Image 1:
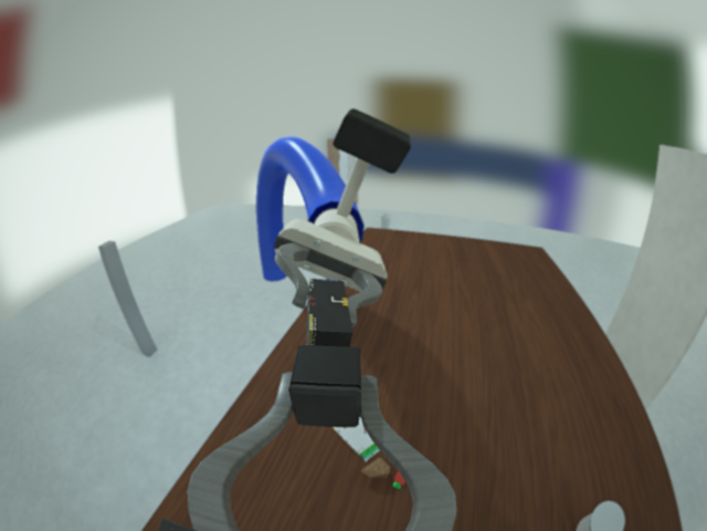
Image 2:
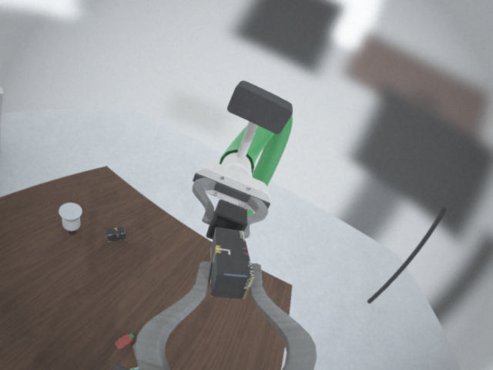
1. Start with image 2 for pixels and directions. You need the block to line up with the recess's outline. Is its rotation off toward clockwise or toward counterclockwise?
It's off toward counterclockwise.
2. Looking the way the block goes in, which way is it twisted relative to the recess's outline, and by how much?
Counterclockwise, 8°
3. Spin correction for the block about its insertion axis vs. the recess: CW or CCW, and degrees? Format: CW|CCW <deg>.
CW 8
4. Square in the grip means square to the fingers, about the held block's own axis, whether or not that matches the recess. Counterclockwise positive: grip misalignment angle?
-14°
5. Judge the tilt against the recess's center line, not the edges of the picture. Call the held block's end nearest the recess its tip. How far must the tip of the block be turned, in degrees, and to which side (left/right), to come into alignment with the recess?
8 degrees, right
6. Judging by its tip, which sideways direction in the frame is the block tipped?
Left
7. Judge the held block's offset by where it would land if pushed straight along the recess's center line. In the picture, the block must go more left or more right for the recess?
More left
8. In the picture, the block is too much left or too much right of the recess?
Too much right
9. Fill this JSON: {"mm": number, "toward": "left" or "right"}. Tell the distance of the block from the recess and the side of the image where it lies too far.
{"mm": 1.5, "toward": "right"}
